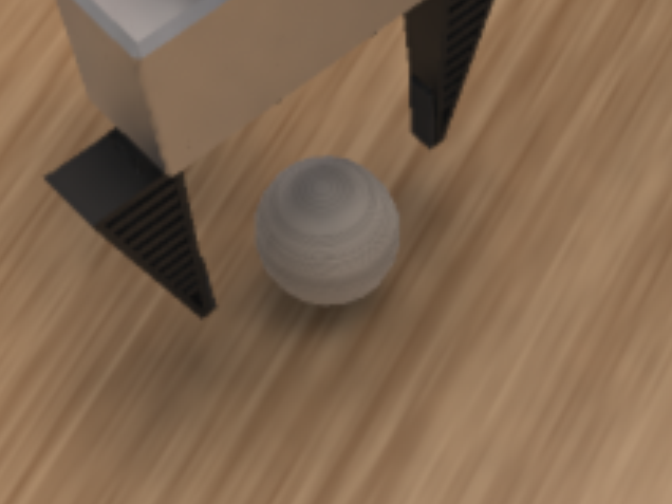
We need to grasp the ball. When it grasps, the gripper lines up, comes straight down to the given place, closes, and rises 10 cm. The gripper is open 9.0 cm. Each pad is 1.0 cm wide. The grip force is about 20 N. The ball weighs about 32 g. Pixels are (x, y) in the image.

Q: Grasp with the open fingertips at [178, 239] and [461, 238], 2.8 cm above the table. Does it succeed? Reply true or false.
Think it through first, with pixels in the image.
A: Way in: clear.
The fingers overlap it by 1.8 cm from their tips.
Width at the pads: 4.4 cm
Once gripped, the pads press on it about 10° from head-on.
Weight: about 32 g
Center of mass: [327, 231], 0.6 cm horizontally from the middle of where it's gripped
The pads can hold that.
Answer: true
